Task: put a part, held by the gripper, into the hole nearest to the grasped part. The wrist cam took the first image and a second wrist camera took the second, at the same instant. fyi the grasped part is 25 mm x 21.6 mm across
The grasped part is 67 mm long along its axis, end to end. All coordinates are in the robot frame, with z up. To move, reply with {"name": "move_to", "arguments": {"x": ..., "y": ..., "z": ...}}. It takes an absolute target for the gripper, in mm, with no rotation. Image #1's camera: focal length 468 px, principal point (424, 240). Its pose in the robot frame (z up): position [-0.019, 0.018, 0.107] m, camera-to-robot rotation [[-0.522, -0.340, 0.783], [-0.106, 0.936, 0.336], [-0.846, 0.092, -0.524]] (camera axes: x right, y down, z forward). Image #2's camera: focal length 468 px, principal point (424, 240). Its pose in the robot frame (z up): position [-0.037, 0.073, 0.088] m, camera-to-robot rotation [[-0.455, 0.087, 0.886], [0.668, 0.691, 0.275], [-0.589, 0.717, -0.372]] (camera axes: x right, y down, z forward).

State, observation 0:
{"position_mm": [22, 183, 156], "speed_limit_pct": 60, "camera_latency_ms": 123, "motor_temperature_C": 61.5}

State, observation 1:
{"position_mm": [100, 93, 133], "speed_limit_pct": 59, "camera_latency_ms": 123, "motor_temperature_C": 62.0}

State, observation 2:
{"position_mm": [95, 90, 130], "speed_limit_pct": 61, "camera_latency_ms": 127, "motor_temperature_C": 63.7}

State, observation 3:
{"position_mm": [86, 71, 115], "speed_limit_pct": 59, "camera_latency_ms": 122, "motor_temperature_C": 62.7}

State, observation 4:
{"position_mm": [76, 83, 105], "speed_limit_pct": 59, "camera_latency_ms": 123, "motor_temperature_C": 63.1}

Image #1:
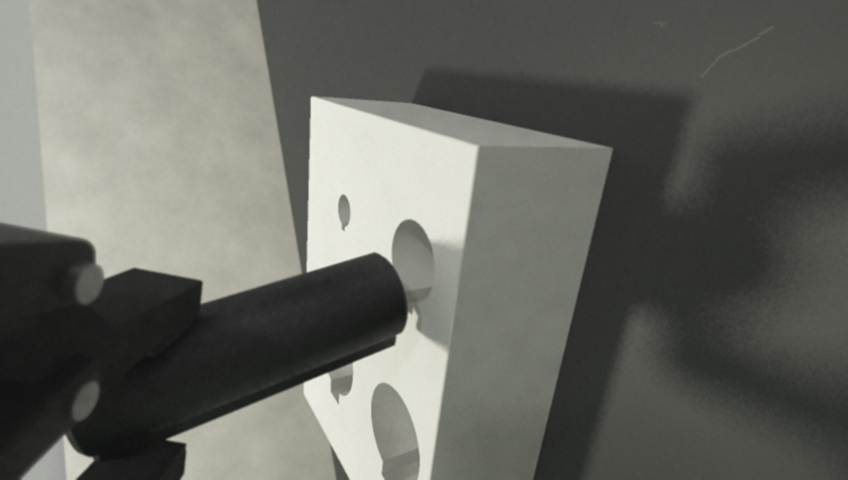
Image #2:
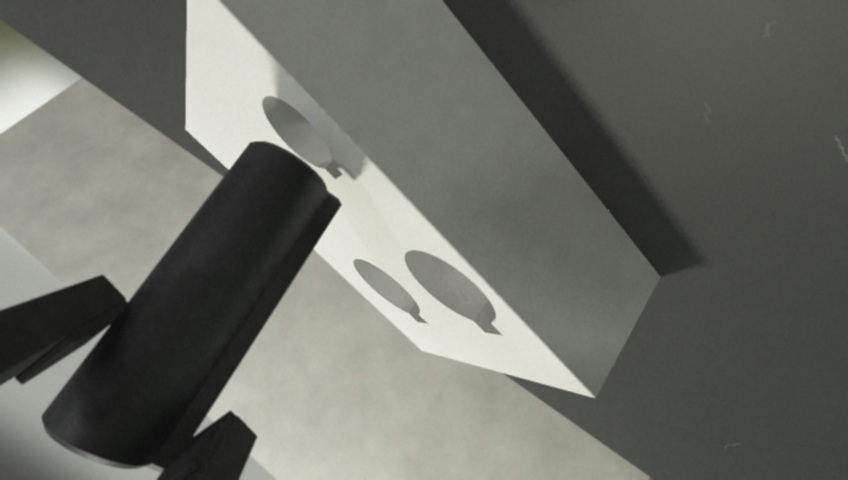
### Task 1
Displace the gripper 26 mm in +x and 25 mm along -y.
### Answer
{"name": "move_to", "arguments": {"x": 102, "y": 58, "z": 105}}

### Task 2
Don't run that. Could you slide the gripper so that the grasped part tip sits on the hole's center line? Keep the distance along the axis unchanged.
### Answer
{"name": "move_to", "arguments": {"x": 81, "y": 78, "z": 105}}

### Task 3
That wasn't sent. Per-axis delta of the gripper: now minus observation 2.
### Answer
[-19, -7, -25]
